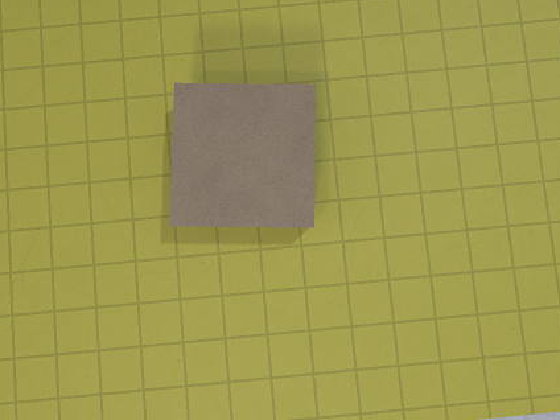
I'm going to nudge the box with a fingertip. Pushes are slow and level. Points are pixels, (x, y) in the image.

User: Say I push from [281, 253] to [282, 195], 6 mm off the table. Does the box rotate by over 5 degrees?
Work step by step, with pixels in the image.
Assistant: In the image, it goes mostly up.
The center of mass is at [246, 158].
The push's line passes right of the center of mass.
Pushing up, right of the center of mass, turns it counterclockwise.
Answer: Yes
